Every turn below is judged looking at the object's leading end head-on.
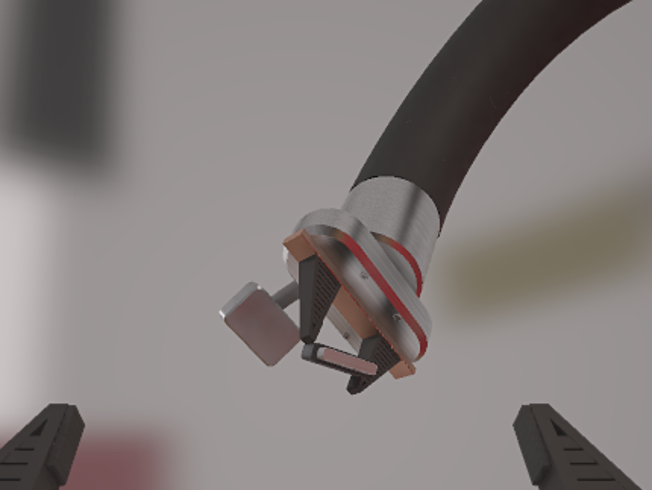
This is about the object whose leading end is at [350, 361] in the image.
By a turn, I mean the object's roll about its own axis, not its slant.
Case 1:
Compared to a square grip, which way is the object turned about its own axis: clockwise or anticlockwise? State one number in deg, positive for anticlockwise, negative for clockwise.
26.4
